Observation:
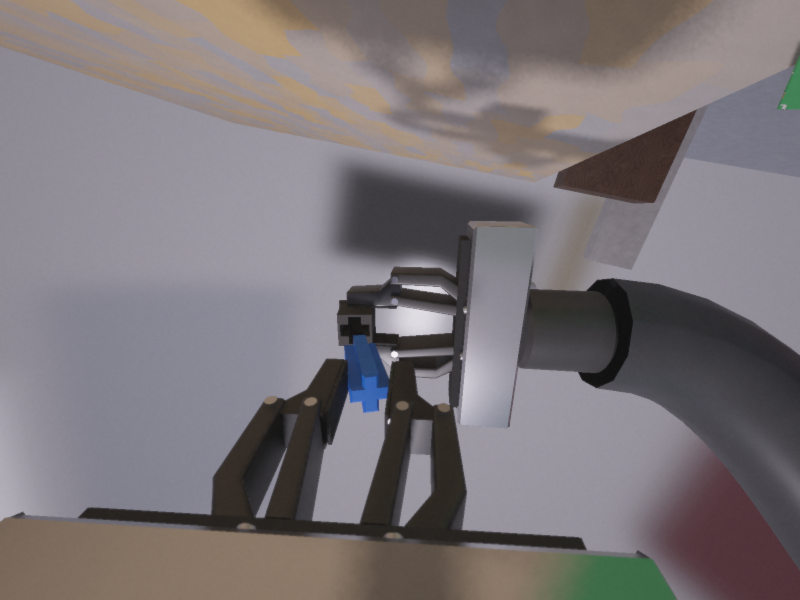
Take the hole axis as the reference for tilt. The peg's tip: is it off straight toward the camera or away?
Away, by 9°.

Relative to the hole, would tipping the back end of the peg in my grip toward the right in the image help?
No

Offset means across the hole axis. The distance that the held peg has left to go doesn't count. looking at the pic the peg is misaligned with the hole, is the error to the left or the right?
to the right

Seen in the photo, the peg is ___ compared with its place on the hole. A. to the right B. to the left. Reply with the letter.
A
